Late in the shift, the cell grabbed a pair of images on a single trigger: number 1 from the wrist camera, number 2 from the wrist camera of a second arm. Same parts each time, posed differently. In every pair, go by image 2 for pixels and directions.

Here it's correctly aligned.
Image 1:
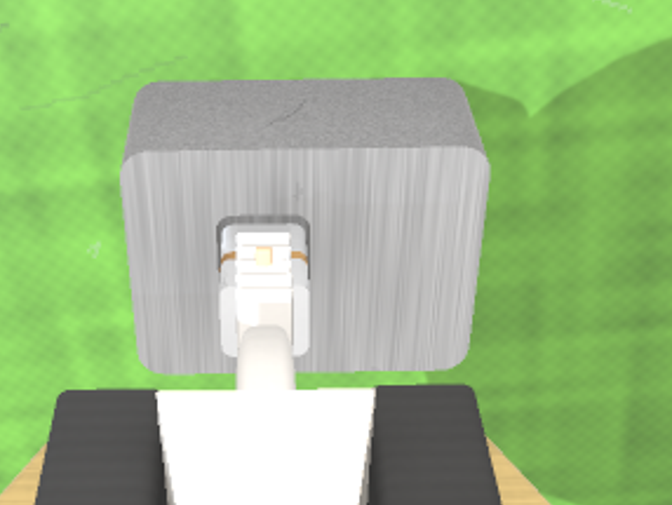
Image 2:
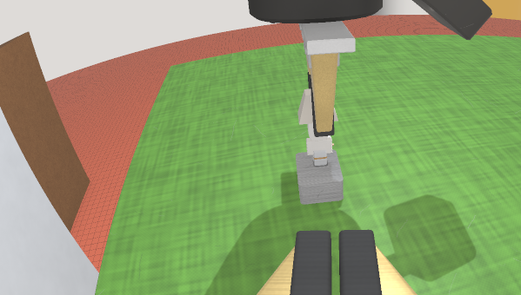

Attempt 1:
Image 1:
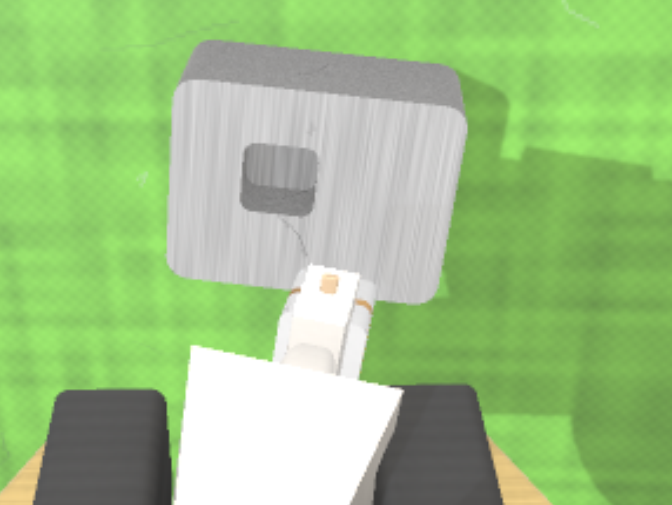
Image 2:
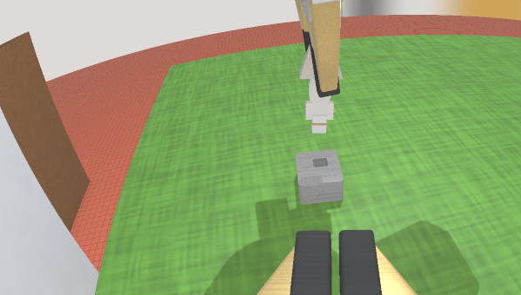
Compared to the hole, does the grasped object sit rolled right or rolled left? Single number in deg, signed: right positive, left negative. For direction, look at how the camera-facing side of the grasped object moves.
-2

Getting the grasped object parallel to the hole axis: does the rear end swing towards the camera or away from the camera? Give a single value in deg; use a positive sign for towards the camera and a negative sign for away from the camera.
6

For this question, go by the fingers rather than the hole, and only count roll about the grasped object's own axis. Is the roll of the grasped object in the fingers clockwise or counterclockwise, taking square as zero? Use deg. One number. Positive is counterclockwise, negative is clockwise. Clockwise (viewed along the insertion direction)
-9

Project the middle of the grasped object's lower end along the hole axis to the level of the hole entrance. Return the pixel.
(321, 169)

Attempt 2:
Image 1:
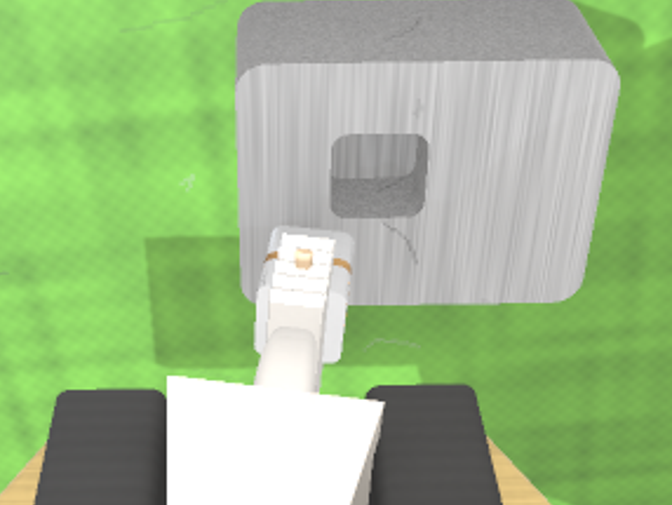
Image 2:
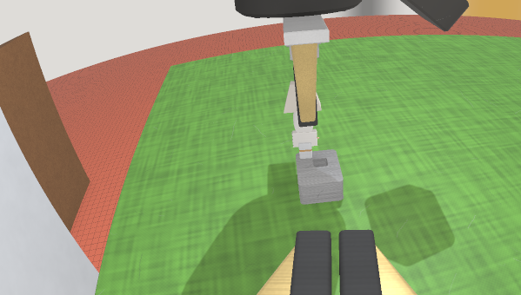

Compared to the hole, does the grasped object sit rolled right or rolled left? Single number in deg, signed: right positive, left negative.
-3

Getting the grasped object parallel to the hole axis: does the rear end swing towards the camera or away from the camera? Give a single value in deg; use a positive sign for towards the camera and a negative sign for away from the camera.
8

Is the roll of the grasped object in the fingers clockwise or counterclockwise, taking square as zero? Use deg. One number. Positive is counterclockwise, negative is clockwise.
-3

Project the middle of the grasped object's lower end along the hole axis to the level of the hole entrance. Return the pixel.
(306, 158)
